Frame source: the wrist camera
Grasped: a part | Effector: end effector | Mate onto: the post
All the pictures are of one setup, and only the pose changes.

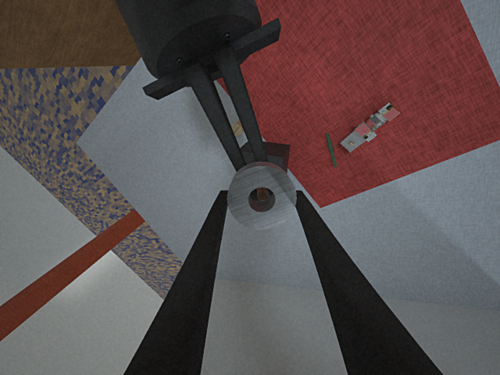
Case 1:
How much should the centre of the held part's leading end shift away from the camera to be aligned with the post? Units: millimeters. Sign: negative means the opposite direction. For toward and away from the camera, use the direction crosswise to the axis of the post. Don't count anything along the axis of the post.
4.4

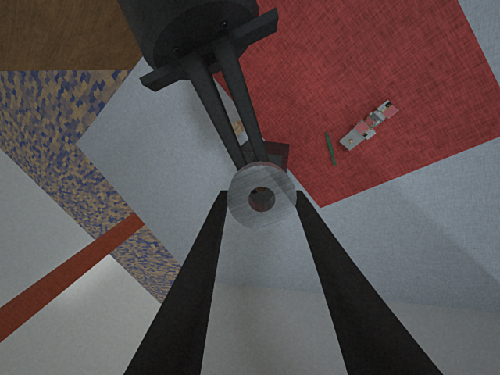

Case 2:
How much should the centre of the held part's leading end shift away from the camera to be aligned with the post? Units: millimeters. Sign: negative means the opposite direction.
-2.7

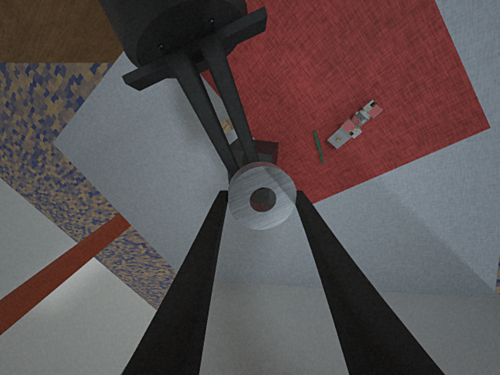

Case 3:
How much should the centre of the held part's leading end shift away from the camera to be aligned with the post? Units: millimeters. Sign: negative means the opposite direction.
-2.7
